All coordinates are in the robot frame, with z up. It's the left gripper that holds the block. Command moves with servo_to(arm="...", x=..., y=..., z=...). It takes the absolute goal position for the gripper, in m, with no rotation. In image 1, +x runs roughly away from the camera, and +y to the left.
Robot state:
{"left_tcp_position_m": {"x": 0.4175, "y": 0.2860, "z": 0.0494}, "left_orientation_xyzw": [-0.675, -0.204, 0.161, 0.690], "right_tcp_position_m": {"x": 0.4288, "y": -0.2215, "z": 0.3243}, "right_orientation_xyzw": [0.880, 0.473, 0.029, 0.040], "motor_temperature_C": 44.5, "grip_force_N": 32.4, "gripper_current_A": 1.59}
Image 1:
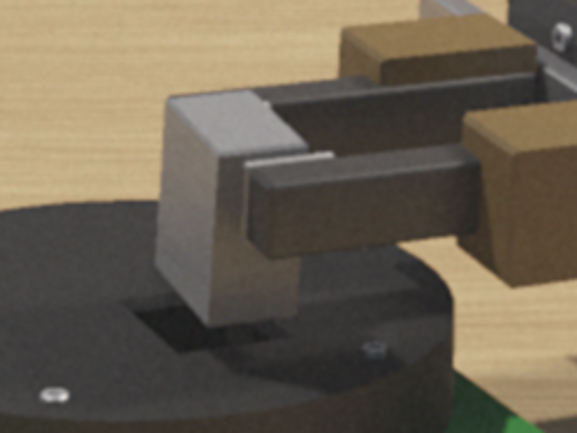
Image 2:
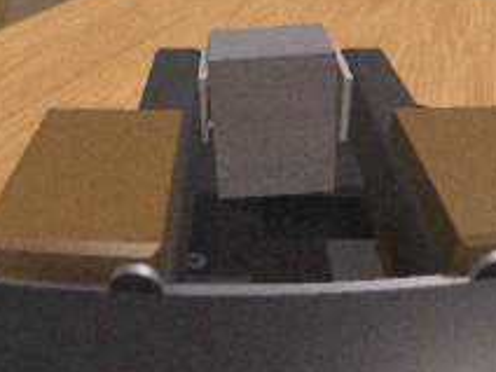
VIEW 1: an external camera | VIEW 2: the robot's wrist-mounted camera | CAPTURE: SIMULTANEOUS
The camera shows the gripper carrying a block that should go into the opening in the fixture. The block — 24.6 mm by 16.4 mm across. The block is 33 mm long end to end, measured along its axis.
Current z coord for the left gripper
0.0494 m
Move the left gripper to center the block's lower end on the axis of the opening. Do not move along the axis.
servo_to(arm="left", x=0.4274, y=0.2911, z=0.0494)
